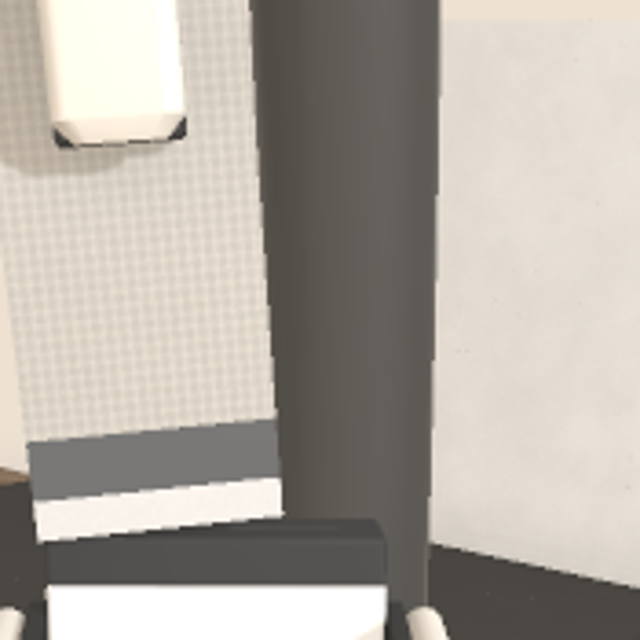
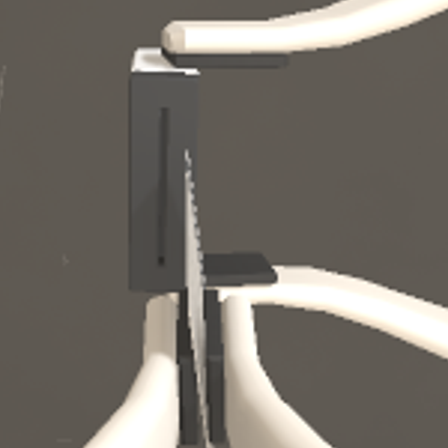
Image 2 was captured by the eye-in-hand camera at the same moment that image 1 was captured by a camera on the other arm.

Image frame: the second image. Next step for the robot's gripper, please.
Swing the gripped strip's tail end 5 deg towards the camera, pivoting on its tip. Twist it 8 deg clockwise, as seen from its tail end. Move the gripped strip 5 mm left and 6 mm towards the camera. Then slide it straight in.
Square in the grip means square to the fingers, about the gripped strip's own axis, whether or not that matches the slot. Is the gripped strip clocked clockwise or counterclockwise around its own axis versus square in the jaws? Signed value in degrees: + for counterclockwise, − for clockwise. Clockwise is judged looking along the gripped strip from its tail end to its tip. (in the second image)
5
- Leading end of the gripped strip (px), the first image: (161, 528)
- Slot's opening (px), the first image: (217, 528)
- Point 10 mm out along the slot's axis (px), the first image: (217, 433)
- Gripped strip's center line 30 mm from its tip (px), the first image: (131, 219)
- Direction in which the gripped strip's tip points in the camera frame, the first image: [0.07, 0.95, 0.31]
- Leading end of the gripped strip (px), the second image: (195, 225)
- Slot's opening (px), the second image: (162, 189)
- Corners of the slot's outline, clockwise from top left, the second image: (160, 110), (166, 110), (164, 264), (158, 264)
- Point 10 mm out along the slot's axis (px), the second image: (161, 206)
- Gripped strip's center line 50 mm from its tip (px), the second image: (201, 377)
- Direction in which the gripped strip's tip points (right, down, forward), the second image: [-0.05, -0.47, 0.88]
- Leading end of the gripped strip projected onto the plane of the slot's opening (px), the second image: (195, 223)
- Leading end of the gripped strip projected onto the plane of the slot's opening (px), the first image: (161, 539)
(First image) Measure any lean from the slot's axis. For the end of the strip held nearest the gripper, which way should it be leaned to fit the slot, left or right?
right
